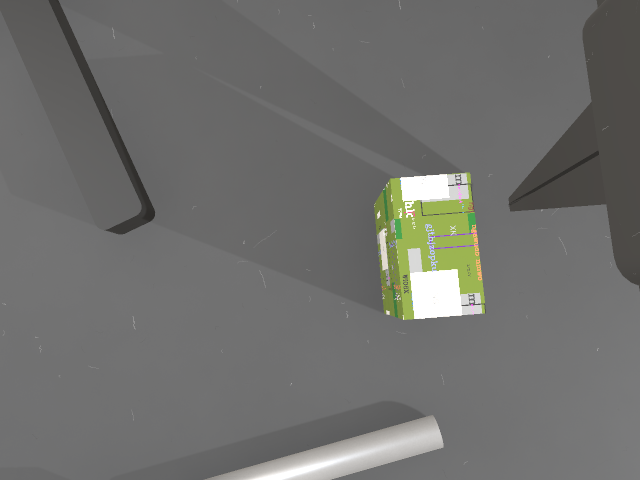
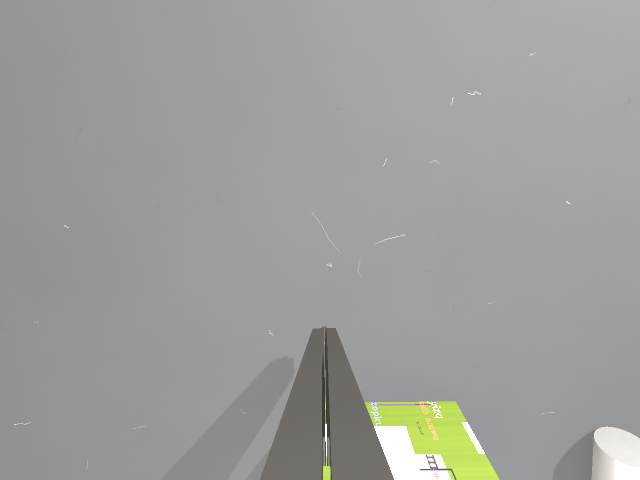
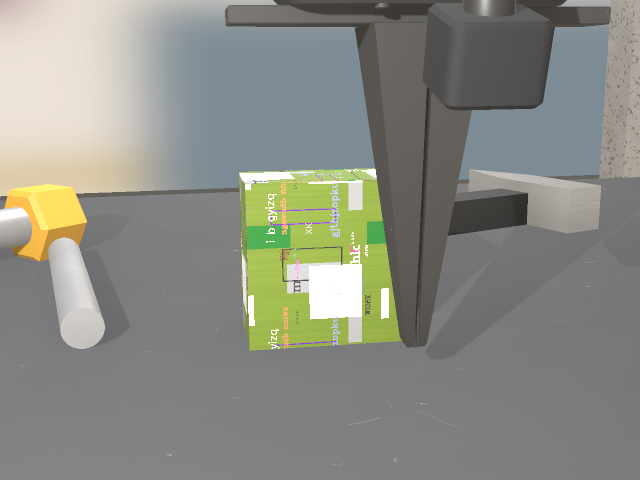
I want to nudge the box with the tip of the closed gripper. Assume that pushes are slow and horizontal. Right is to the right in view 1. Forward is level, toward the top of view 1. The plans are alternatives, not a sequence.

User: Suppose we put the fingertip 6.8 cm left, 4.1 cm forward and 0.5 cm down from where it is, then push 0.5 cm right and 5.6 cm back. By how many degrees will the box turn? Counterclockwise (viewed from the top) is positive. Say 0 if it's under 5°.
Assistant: 0

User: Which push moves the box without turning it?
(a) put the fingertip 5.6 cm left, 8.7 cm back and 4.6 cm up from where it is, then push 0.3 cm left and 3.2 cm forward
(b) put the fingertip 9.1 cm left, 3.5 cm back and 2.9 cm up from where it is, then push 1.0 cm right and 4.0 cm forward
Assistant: (a)

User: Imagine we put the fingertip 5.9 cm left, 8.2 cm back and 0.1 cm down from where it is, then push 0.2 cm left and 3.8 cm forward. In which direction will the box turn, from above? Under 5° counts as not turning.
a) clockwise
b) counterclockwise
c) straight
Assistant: c

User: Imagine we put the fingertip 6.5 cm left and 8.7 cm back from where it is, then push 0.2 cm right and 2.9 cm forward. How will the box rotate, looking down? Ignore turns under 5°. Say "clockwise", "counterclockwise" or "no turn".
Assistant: no turn

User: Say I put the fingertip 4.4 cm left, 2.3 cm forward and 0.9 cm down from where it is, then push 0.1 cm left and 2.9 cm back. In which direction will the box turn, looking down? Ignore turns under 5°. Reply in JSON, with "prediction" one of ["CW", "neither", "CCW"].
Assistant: {"prediction": "CW"}

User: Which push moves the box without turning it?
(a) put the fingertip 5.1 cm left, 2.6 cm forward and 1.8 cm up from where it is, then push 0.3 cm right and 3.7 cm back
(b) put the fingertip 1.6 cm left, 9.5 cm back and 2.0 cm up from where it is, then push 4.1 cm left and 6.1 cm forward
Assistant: (b)
